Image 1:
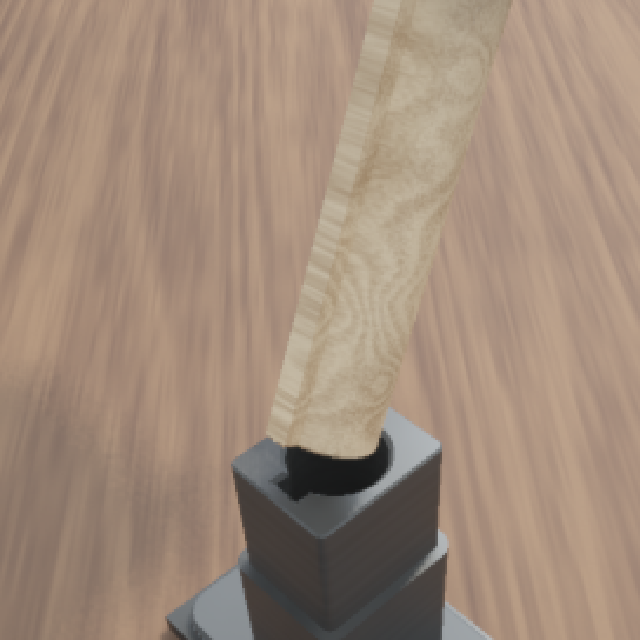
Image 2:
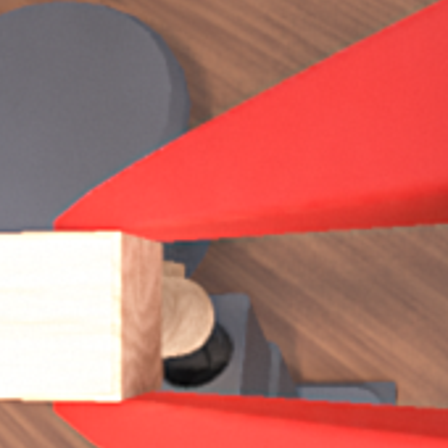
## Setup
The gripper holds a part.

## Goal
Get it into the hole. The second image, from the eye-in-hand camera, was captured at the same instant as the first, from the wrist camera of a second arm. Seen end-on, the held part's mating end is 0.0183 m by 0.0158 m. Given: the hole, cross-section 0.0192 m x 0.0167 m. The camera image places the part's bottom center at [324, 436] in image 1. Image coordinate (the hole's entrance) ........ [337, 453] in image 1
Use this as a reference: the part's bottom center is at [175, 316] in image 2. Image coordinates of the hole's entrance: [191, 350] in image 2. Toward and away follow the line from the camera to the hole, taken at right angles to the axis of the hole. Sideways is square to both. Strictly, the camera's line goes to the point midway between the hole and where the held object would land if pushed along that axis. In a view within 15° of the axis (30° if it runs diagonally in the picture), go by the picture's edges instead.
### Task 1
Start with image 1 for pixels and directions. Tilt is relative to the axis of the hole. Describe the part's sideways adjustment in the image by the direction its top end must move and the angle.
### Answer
Left, 18.4°

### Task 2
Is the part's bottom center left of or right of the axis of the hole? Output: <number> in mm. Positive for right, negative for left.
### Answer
-1.7

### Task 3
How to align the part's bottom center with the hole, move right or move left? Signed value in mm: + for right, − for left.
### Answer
1.7

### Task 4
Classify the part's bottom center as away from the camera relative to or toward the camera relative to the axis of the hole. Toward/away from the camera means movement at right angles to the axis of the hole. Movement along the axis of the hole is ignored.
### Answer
Toward

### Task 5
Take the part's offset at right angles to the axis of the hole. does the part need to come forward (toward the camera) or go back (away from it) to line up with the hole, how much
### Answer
back, 3.8 mm

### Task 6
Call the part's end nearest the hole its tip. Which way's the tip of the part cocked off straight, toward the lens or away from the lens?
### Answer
Toward

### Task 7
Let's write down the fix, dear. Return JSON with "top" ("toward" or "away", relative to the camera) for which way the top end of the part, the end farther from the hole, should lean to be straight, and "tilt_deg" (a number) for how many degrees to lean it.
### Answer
{"top": "toward", "tilt_deg": 23.2}

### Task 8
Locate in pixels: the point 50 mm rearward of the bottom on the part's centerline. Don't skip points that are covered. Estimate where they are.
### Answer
[422, 84]

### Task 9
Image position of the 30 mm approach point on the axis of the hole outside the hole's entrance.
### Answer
[327, 300]

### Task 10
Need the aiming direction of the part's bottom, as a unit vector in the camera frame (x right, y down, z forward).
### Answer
[-0.27, 0.87, 0.41]

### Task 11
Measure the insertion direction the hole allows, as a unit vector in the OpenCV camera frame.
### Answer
[0.02, 0.65, 0.76]

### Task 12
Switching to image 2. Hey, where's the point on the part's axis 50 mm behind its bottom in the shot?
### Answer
[118, 316]

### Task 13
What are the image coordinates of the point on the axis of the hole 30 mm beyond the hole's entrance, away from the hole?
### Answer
[153, 277]

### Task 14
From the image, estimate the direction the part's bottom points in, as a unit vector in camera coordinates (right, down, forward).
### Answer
[0.27, 0.00, 0.96]

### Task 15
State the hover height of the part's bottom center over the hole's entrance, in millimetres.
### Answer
7.9 mm

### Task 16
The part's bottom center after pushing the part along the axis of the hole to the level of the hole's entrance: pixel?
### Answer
[185, 334]

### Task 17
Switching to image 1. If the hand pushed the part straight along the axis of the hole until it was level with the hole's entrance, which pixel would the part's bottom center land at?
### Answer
[327, 471]

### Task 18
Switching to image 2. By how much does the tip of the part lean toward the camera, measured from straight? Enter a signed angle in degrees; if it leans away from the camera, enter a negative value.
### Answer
-27.7°

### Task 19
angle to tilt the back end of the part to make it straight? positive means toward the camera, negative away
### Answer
-27.7°
